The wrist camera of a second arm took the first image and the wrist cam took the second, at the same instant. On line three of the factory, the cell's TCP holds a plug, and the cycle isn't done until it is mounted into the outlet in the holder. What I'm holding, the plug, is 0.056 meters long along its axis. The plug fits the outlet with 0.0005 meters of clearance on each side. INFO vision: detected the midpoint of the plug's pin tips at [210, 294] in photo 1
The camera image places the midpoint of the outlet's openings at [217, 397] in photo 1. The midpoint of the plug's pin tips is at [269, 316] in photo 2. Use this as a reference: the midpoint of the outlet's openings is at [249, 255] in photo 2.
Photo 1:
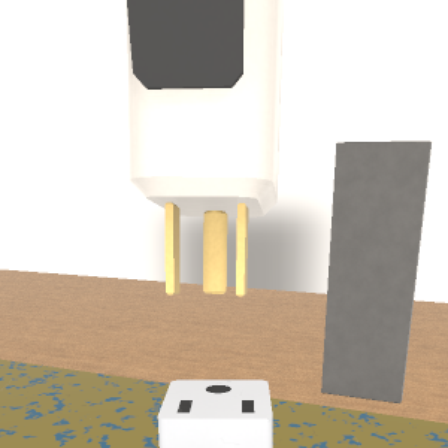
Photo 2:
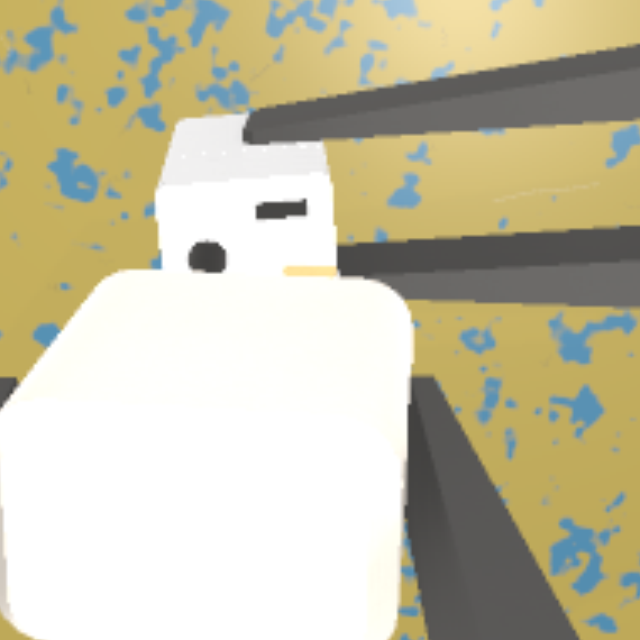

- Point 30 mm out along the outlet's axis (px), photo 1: [215, 251]
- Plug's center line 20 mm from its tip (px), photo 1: [211, 184]
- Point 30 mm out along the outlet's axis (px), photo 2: [246, 335]
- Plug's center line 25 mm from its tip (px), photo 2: [239, 398]
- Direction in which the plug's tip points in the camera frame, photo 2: [0.13, -0.27, 0.95]
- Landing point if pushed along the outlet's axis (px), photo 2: [269, 259]
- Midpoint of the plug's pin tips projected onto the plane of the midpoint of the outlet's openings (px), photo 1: [212, 402]
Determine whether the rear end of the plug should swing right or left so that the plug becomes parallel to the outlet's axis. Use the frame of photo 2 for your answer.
Right
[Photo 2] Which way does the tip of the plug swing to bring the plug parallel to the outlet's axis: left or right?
Left
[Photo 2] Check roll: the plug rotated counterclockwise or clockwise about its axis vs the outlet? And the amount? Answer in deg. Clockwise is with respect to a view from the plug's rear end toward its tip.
4.8° clockwise
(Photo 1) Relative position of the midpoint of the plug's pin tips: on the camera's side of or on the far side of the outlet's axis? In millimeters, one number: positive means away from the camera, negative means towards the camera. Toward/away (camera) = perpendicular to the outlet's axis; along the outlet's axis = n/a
-2.7
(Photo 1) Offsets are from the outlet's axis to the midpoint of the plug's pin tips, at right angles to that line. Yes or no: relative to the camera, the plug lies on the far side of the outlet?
No
